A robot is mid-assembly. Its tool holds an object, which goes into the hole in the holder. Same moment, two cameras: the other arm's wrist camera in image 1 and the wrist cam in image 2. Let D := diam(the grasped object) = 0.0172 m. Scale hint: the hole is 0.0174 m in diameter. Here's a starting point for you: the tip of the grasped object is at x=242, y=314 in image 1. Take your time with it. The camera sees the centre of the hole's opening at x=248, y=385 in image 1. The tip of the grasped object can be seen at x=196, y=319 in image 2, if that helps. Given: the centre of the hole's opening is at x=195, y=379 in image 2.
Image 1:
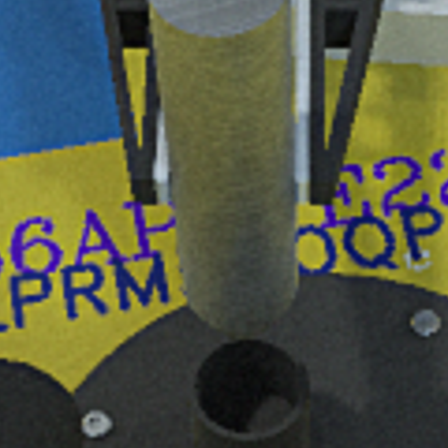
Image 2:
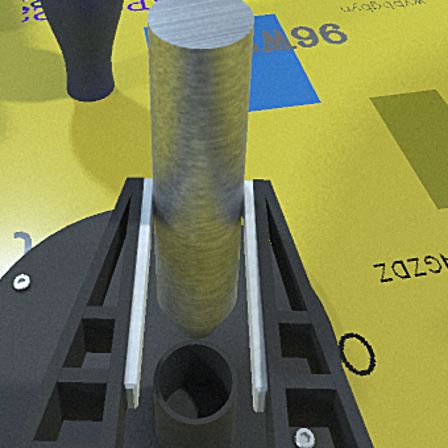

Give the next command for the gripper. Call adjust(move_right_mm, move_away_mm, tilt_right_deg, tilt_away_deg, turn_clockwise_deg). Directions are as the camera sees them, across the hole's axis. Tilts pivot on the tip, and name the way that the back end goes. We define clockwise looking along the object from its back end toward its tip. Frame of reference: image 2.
adjust(0.0, 0.0, 0, 0, 0)
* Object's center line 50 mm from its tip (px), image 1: x=228, y=125
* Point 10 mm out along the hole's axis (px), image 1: x=246, y=356
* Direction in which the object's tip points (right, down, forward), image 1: [0.04, 0.56, 0.83]
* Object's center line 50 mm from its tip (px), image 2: x=198, y=152
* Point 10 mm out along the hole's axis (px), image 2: x=195, y=355
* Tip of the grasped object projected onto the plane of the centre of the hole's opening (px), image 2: x=195, y=379
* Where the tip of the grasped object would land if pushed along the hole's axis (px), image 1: x=248, y=385
